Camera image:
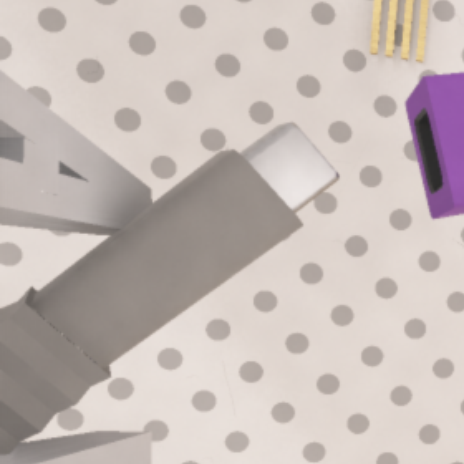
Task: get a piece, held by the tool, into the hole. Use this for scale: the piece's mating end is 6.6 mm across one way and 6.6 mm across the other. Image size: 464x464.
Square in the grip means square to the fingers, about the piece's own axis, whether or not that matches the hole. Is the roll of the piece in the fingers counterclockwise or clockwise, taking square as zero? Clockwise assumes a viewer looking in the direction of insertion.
clockwise
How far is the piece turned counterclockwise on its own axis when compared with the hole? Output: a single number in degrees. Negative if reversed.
-11
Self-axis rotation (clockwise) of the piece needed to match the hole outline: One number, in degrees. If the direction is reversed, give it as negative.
-11
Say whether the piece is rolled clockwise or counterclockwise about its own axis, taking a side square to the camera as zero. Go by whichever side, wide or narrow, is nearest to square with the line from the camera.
clockwise
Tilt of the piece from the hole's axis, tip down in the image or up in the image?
up
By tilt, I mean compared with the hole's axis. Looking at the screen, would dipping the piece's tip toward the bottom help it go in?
Yes
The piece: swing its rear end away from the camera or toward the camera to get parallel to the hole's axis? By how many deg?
6° away
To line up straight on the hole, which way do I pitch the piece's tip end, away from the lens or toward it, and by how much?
Toward the lens, 6°
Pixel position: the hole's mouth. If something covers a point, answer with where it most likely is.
(428, 152)
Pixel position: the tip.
(311, 150)
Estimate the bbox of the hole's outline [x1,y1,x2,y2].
[414, 108, 443, 192]
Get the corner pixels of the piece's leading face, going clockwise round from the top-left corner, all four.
(279, 123), (293, 119), (343, 178), (327, 177)
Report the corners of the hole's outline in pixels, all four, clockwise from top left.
(426, 108), (443, 183), (430, 192), (414, 123)
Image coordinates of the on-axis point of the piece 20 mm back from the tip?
(126, 287)
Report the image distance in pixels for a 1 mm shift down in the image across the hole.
10.3
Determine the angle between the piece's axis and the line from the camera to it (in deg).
80
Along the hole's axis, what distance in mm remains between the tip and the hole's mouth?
10.5 mm
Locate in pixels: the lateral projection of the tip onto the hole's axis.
(316, 167)
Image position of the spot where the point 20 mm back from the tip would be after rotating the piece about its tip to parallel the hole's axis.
(62, 182)
